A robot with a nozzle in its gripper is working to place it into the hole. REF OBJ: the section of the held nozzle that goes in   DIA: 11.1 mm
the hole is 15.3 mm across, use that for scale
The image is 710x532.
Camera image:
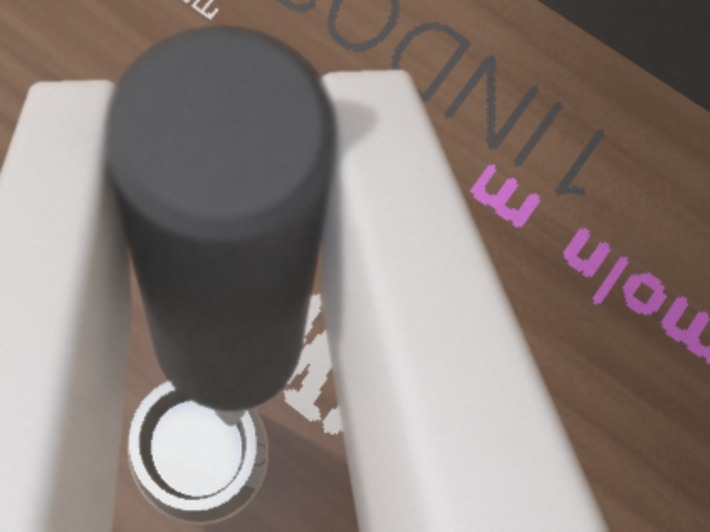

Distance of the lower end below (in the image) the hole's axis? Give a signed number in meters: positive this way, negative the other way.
-0.002
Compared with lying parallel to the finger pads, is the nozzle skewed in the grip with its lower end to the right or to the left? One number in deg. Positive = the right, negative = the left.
0
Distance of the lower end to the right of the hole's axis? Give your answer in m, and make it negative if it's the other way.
0.005
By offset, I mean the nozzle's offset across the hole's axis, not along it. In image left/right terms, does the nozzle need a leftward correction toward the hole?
Yes
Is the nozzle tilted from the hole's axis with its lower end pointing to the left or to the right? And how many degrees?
1° right
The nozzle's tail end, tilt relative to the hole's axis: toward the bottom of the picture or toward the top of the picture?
up
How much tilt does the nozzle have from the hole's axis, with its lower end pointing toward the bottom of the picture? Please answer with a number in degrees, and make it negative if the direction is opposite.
9
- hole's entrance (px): (192, 442)
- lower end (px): (230, 416)
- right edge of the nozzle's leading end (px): (239, 416)
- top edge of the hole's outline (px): (191, 386)
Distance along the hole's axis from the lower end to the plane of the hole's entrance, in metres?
Can't tell exactly when looking along the axis: about 0.022 to 0.042 m. A look from the side would help.
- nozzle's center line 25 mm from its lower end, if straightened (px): (232, 406)
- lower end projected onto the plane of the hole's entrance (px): (228, 425)
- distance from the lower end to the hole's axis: 0.006 m
